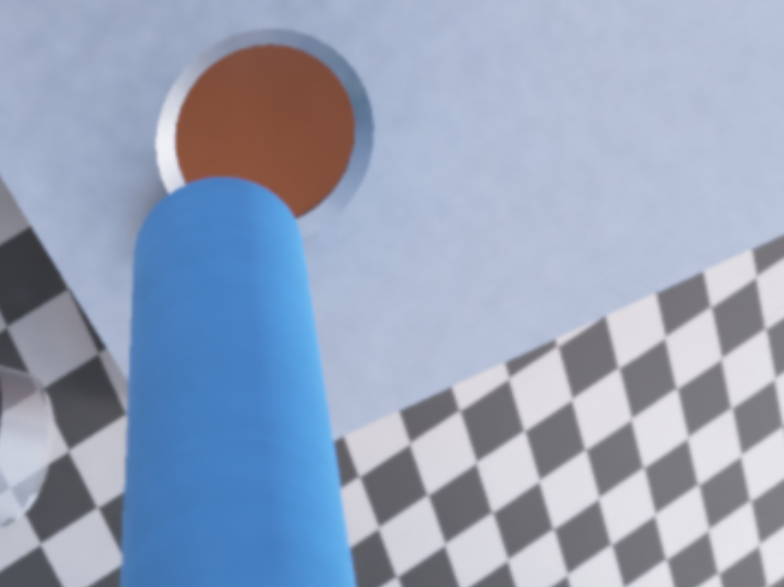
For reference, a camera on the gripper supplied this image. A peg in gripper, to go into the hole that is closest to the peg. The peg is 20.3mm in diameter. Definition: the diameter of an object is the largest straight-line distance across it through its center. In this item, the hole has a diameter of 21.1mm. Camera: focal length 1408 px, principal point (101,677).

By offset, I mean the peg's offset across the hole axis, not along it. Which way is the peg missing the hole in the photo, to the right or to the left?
It's missing it to the left.
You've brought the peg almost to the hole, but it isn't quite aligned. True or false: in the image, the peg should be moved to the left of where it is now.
False
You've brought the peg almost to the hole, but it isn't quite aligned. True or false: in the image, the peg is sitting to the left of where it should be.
True
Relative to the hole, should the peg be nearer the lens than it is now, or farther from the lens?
Nearer
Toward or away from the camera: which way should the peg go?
Toward the camera
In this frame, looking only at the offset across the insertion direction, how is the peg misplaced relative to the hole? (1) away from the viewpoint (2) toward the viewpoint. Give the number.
1
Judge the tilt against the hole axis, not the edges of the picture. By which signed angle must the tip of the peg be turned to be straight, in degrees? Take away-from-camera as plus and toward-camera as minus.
+3°
